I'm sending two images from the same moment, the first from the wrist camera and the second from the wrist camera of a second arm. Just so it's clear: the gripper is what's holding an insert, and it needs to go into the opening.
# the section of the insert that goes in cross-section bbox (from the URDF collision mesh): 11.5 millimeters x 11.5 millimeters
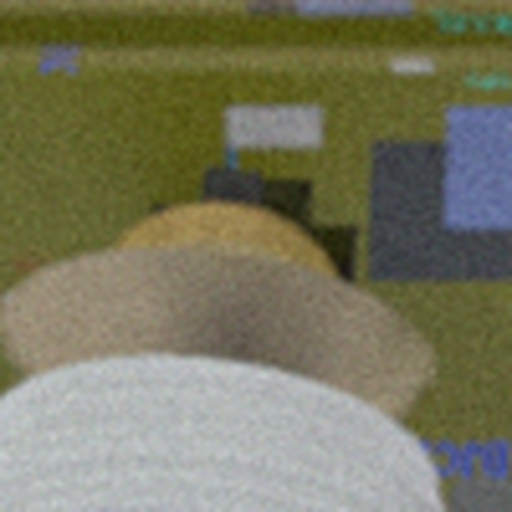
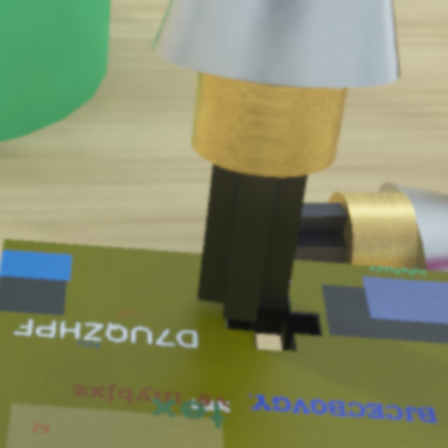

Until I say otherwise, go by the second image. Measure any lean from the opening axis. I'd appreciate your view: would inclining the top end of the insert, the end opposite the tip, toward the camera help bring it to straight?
Yes

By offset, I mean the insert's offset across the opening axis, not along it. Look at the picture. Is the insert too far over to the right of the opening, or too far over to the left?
left

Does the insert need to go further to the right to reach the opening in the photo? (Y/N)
Y

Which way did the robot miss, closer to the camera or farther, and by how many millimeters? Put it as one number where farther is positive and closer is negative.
+1 mm

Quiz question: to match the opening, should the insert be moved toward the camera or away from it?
Toward it

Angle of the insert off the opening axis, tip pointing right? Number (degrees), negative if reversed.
+2

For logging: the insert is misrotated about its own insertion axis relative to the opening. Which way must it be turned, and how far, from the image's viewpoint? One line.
counterclockwise 8 degrees

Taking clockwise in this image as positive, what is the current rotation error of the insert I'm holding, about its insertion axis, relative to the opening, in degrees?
+8°

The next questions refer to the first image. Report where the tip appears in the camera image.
[223, 240]

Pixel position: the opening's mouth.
[277, 256]

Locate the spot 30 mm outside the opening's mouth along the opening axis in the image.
[289, 384]

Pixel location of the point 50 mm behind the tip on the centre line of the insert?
[212, 432]

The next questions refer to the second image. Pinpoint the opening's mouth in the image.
[273, 321]

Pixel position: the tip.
[242, 297]

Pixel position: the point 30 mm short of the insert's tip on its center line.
[272, 79]

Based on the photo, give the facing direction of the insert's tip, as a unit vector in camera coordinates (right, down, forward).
[-0.04, 0.79, 0.61]

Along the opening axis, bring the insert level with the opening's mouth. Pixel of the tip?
[240, 310]

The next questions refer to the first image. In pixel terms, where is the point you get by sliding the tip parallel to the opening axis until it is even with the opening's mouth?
[223, 232]

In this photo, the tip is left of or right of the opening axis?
left

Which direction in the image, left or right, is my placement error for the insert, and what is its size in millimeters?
Left, 4 mm
